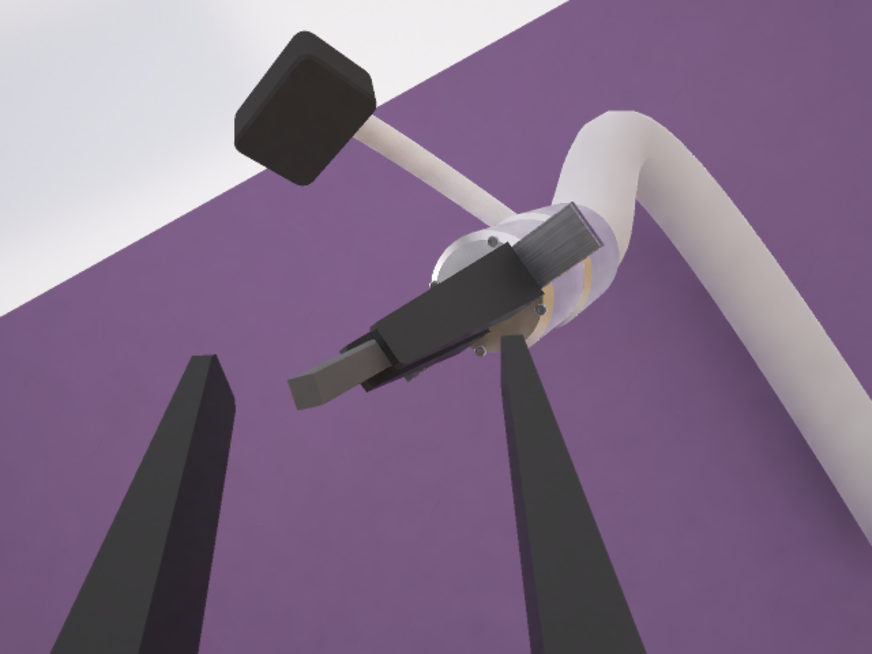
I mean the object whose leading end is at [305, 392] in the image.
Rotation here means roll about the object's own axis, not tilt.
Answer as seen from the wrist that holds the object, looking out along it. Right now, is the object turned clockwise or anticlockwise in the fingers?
Anticlockwise
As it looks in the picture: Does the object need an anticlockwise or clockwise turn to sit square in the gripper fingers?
Anticlockwise
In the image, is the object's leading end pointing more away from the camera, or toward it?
Toward
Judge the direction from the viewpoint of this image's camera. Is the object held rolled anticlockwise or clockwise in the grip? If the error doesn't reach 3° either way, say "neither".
Clockwise
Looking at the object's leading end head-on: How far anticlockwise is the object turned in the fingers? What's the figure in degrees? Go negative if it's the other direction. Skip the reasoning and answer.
-19
